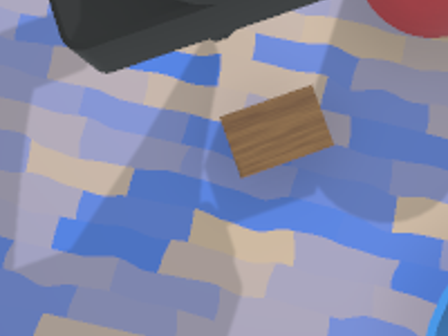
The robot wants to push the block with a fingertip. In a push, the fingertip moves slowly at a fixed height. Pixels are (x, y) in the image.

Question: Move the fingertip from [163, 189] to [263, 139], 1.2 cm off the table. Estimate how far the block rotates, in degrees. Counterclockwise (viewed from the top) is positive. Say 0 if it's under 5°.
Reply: 0
